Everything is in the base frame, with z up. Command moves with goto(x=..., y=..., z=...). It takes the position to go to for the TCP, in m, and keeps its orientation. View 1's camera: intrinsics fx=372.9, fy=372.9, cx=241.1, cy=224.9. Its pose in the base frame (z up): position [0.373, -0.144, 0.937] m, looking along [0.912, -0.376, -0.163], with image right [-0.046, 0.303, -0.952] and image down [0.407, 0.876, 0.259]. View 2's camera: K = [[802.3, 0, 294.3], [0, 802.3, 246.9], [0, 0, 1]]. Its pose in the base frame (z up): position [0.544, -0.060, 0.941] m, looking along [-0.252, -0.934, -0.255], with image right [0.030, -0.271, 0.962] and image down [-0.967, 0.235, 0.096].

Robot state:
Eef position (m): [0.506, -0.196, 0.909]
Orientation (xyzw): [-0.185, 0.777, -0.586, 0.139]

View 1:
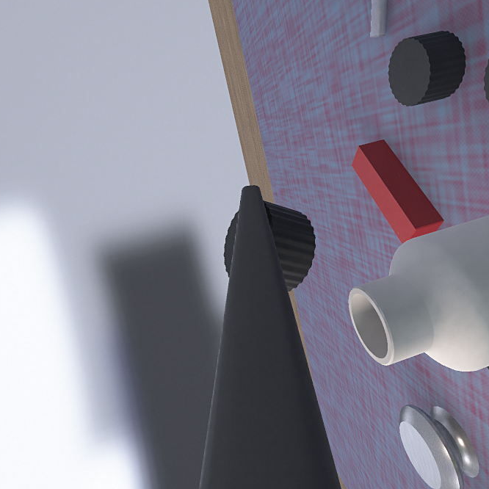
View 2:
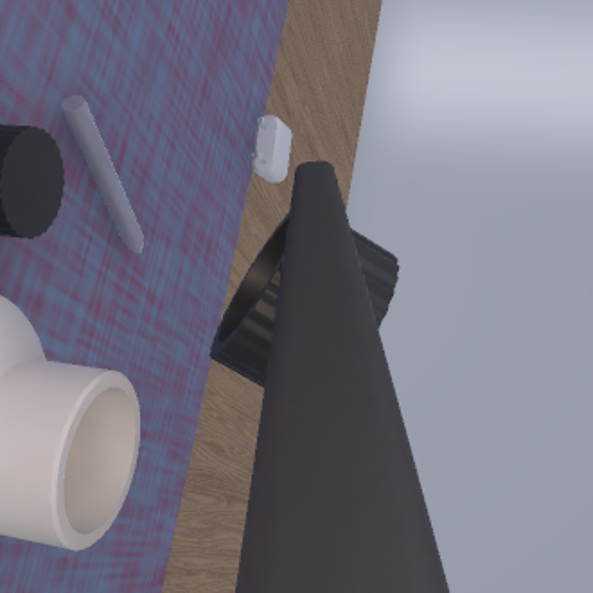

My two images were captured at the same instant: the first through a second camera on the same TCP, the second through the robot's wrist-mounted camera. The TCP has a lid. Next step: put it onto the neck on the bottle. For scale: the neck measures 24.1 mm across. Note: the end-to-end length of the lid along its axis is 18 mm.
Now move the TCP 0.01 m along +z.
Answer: goto(x=0.506, y=-0.196, z=0.919)

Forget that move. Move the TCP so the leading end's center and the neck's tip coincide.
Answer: goto(x=0.489, y=-0.161, z=0.899)
